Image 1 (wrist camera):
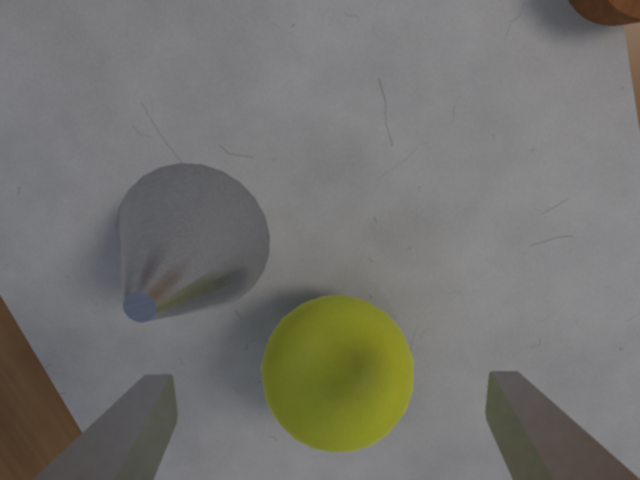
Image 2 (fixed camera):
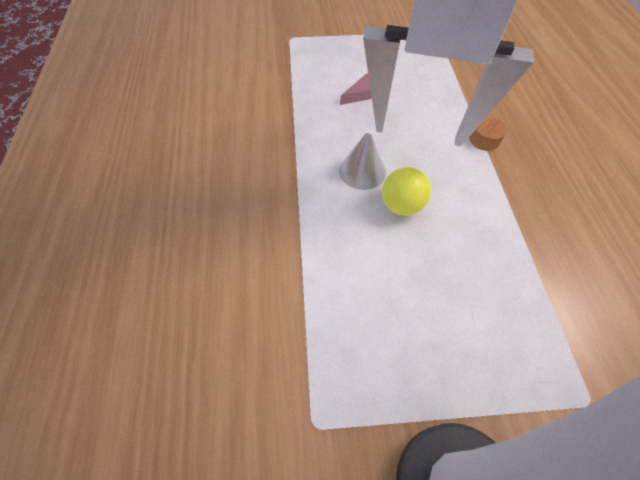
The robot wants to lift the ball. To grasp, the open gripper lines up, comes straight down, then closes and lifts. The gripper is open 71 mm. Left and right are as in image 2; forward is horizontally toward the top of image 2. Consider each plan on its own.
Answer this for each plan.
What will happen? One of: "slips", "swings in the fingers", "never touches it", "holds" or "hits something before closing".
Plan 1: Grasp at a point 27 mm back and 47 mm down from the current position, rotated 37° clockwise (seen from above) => holds
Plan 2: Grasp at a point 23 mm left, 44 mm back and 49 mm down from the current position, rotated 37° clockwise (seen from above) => slips
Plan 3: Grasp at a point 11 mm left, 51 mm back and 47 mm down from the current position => slips
